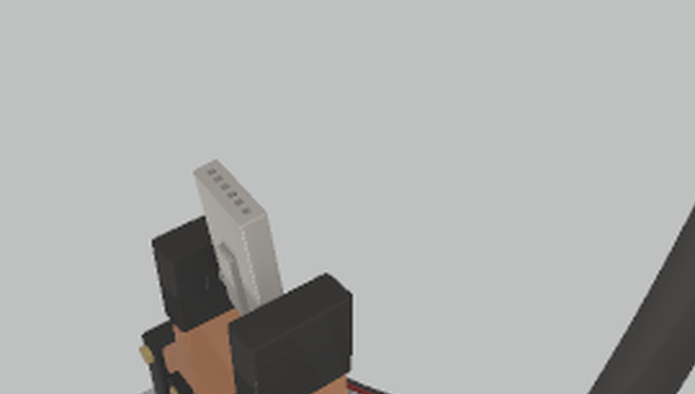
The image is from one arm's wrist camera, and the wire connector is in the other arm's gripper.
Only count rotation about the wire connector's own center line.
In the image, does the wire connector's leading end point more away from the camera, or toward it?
Toward
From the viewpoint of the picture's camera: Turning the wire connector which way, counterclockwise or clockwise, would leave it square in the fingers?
Counterclockwise
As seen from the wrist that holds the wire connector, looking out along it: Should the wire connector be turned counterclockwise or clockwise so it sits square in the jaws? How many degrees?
4 degrees clockwise
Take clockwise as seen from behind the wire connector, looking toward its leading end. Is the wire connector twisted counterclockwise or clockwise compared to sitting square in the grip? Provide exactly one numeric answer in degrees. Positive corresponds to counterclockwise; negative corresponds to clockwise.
4
